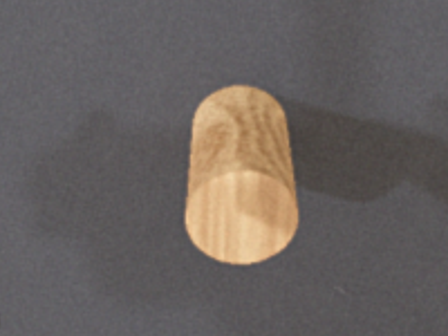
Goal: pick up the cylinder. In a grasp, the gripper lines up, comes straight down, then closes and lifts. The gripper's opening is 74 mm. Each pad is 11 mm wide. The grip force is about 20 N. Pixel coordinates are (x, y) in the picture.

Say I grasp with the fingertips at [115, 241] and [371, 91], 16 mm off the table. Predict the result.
It's held firmly, and lifts cleanly.
